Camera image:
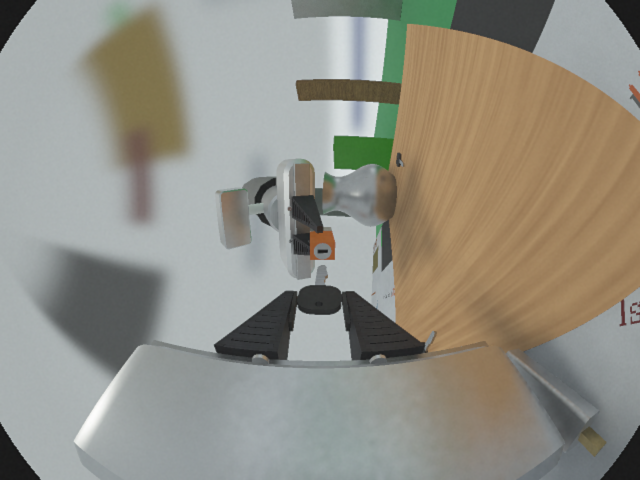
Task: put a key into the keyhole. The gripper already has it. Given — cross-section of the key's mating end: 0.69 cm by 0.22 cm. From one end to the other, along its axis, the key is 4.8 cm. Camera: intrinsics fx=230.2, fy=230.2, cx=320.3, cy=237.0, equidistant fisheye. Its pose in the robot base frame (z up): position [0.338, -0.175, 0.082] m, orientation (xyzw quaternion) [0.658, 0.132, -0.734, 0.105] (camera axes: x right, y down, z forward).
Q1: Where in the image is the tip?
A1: [323, 266]

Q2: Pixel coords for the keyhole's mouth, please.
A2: [322, 251]

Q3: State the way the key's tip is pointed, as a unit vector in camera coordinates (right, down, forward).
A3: [0.06, -0.33, 0.94]

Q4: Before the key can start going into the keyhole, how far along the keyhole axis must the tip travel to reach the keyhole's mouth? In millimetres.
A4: 22.0 mm

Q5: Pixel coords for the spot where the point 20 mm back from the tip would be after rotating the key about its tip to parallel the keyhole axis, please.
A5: [324, 282]

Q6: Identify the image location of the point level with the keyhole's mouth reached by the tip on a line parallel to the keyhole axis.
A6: [321, 253]

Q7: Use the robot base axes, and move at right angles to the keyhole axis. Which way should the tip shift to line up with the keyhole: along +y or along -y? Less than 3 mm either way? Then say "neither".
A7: neither

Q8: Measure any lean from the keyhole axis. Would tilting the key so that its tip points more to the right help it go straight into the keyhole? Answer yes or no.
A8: no

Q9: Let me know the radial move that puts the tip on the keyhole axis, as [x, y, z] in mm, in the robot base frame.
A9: [-0.1, 1.3, -0.6]

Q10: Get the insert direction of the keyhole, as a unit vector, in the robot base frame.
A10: [-0.99, 0.00, 0.15]

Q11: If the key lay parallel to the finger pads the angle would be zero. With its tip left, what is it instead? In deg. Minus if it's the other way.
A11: -3.5

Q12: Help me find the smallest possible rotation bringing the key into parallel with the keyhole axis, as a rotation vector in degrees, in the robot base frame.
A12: [0, 6, 0]

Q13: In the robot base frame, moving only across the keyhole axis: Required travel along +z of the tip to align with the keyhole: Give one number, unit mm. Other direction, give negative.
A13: -0.6

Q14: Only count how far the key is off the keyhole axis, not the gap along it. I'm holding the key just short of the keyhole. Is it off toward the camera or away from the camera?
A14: It's off away from the camera.

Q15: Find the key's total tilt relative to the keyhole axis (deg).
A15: 5.6
